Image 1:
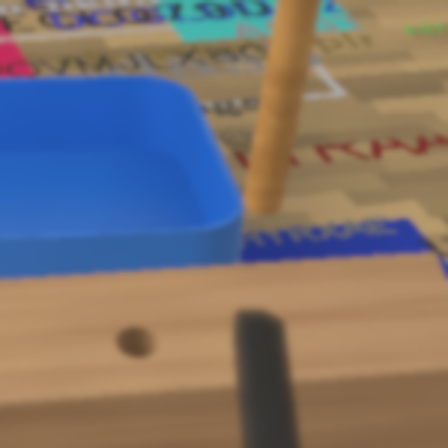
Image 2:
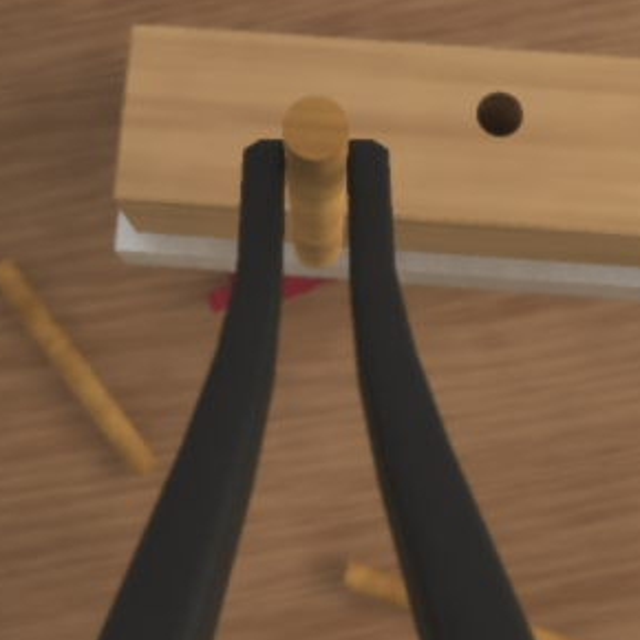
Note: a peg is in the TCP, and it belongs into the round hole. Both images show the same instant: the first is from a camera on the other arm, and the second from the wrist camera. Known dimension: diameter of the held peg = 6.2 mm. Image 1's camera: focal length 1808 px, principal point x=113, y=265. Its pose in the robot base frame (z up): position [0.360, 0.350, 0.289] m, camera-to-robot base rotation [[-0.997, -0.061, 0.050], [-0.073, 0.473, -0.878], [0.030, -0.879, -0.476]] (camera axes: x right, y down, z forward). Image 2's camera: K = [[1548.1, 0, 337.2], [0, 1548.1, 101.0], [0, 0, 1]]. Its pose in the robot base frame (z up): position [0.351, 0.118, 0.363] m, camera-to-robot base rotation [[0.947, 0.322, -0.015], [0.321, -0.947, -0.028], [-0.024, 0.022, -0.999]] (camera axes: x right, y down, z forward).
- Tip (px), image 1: x=262, y=201
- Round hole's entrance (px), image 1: x=136, y=342
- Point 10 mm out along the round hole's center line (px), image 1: x=142, y=295
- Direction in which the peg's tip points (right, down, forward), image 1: [-0.07, 0.70, 0.71]
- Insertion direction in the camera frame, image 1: [-0.08, 0.71, 0.70]
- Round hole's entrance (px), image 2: x=499, y=114
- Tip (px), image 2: x=317, y=244
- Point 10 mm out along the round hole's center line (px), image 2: x=507, y=95
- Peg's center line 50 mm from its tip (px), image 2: x=315, y=151
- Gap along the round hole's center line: 7.4 mm
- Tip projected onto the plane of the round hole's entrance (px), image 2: x=318, y=254
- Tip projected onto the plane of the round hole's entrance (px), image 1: x=256, y=236
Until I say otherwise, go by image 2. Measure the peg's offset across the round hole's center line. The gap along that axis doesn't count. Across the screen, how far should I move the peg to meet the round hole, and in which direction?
24.9 mm to the right
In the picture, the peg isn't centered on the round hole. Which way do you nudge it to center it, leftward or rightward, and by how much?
Rightward, 24.9 mm
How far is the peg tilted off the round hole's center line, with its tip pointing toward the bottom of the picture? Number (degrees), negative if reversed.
1
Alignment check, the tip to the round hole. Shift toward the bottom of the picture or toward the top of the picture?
Up
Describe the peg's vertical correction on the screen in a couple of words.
Move it up
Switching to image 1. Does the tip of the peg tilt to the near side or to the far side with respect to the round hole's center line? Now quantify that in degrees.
Far side, 1°
